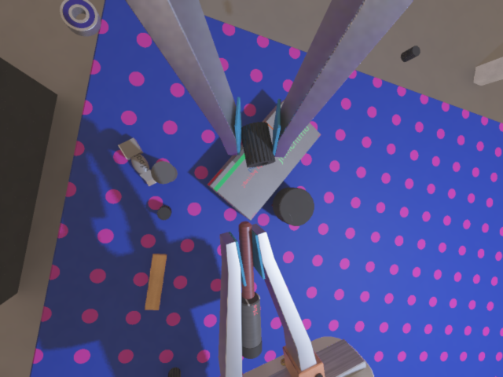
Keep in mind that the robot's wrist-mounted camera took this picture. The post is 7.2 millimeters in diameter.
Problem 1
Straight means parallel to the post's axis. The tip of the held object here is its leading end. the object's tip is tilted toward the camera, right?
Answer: yes
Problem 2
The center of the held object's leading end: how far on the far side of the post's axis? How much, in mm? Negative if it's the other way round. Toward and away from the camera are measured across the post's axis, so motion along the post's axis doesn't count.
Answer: -2.6
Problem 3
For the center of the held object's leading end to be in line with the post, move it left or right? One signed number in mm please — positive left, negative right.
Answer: 9.6
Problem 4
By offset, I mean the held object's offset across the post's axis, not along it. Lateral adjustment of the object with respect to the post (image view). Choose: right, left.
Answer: Left
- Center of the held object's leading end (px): (261, 164)
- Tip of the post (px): (244, 222)
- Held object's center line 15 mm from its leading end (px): (255, 135)
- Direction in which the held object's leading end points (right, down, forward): [0.19, 0.98, -0.08]
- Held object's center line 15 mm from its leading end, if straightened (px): (260, 133)
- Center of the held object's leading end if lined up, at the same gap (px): (242, 164)
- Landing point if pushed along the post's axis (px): (263, 223)
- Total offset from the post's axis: 9.9 mm
